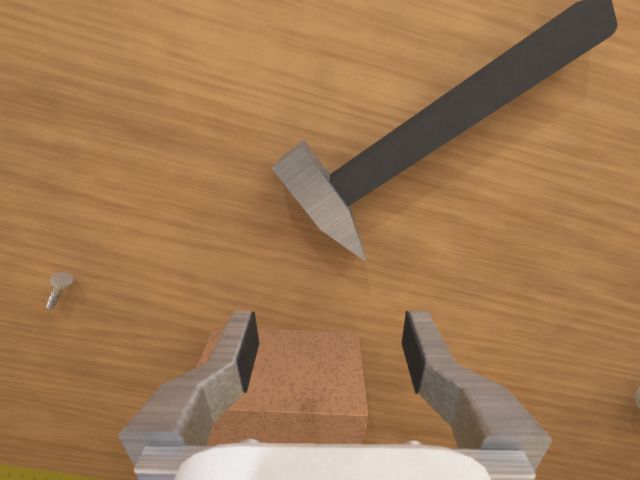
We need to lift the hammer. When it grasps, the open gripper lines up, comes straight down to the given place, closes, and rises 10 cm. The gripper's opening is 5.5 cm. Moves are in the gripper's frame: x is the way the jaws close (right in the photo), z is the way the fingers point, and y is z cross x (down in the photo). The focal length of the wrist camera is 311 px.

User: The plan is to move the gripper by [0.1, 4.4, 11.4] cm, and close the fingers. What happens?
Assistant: The fingers miss it, and close on air.

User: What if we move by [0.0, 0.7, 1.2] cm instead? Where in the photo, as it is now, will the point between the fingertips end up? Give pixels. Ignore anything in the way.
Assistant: [329, 319]

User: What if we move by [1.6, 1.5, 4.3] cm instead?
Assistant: [359, 290]

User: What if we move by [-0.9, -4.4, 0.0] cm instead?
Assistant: [300, 221]

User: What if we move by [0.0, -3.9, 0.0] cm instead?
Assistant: [329, 234]
